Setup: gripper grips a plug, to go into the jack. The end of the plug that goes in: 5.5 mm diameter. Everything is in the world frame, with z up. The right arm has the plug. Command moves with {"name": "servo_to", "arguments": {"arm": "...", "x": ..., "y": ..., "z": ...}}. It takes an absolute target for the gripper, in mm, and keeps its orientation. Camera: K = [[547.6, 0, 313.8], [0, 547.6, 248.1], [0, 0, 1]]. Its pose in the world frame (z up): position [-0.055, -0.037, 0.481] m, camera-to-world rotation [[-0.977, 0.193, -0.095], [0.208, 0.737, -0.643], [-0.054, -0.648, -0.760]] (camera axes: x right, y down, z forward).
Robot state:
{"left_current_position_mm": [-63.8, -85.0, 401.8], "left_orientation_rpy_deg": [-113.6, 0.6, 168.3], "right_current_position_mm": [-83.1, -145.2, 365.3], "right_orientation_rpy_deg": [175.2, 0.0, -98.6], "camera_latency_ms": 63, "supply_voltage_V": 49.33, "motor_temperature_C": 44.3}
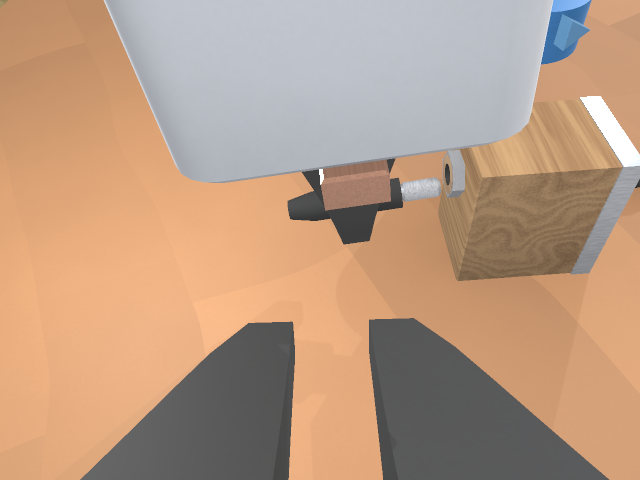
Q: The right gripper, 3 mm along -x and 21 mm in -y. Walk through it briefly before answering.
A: Now at [-83.1, -145.2, 365.3]
Move by [-3.0, -21.0, 0.0]
x: -83.1 - 3.0 = -86.1
y: -145.2 - 21.0 = -166.2
z: 365.3 + 0.0 = 365.3
So: {"name": "servo_to", "arguments": {"arm": "right", "x": -86.1, "y": -166.2, "z": 365.3}}
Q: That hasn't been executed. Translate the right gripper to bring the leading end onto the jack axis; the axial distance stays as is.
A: {"name": "servo_to", "arguments": {"arm": "right", "x": -83.3, "y": -146.2, "z": 368.6}}
